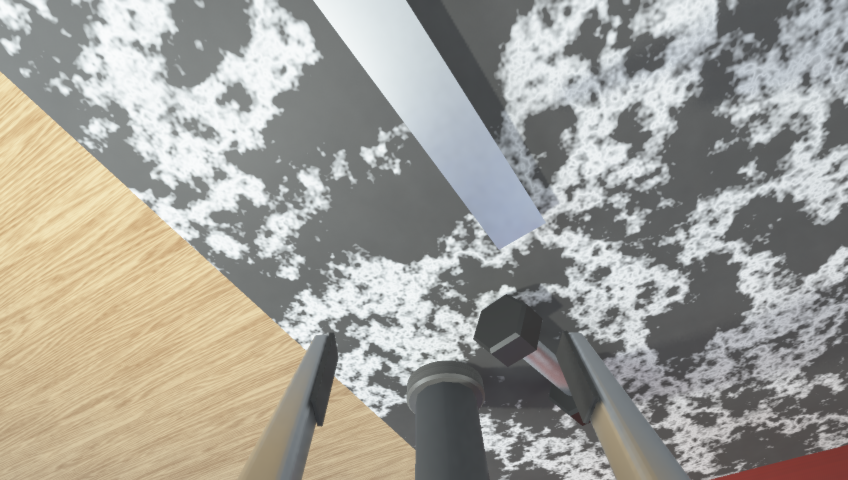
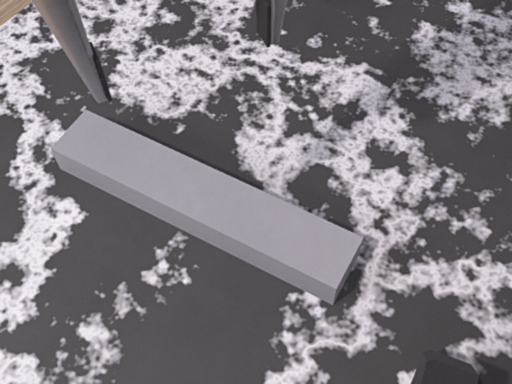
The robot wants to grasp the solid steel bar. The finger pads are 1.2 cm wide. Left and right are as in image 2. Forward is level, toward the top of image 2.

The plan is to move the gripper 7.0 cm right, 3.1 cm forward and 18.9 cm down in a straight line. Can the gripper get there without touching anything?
No.
